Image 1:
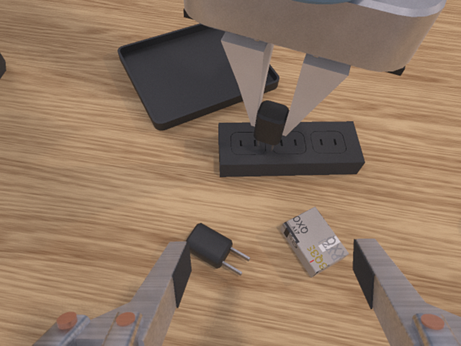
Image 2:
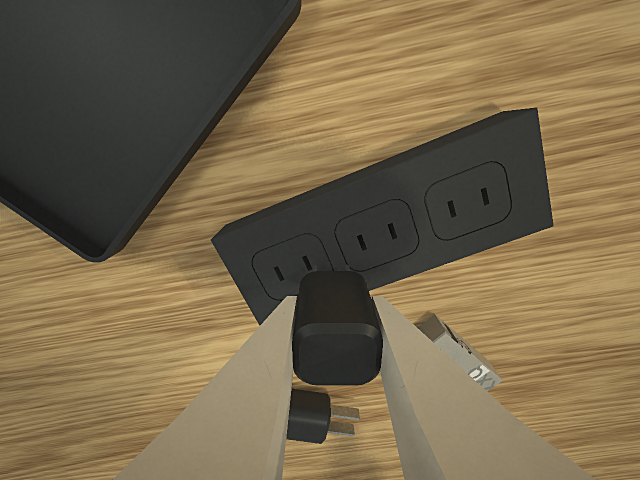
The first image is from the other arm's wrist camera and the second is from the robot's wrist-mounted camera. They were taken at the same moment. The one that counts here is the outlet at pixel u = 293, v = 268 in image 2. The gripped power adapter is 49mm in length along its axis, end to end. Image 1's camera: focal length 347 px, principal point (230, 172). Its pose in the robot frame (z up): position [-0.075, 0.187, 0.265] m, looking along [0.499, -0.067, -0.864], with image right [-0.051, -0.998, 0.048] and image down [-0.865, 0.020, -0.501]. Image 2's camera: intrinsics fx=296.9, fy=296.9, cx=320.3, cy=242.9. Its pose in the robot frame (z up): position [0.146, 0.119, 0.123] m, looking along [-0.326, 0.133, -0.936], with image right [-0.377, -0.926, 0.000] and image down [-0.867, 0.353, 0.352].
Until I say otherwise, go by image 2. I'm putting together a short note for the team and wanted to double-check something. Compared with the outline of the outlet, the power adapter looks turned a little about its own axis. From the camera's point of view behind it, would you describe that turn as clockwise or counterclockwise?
Clockwise
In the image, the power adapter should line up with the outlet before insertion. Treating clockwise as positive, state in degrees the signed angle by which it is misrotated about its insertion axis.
+22.2°
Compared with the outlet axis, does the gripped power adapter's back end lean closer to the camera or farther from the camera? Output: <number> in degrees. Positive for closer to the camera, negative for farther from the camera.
-0.8
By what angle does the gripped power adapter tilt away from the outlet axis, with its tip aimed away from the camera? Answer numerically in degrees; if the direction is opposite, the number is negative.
-0.8
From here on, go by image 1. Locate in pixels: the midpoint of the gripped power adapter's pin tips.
(265, 146)
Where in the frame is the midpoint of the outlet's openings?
(248, 143)
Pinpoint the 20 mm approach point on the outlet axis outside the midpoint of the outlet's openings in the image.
(250, 129)
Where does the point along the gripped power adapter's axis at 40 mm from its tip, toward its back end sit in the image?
(272, 117)
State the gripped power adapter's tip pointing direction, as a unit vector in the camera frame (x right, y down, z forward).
[-0.04, 0.49, 0.87]
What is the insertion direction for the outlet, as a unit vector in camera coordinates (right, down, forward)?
[-0.05, 0.50, 0.86]
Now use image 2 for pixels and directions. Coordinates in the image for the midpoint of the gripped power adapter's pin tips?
(331, 271)
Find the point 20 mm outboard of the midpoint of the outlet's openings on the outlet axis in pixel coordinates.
(288, 293)
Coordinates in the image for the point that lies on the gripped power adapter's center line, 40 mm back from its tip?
(335, 337)
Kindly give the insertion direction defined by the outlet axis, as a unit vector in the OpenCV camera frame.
[0.00, -0.35, 0.94]
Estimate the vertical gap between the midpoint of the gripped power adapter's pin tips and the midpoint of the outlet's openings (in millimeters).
3.2 mm
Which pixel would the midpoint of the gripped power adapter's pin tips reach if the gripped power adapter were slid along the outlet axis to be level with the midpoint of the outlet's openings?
(330, 268)
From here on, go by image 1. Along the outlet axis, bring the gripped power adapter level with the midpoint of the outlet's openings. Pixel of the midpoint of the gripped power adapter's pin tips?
(264, 148)
